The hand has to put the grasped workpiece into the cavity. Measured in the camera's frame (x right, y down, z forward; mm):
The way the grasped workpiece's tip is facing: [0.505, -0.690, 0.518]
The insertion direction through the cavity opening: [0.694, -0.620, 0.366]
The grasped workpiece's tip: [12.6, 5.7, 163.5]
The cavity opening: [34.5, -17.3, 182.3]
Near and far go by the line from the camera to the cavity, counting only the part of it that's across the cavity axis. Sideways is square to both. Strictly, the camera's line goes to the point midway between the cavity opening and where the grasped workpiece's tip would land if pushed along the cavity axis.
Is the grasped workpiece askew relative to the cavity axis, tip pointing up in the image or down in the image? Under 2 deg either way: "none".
Up
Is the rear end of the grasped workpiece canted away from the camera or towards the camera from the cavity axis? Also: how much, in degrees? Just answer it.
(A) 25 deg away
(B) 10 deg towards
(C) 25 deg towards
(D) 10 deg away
B
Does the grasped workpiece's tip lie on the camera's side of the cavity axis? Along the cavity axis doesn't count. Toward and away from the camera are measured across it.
Yes
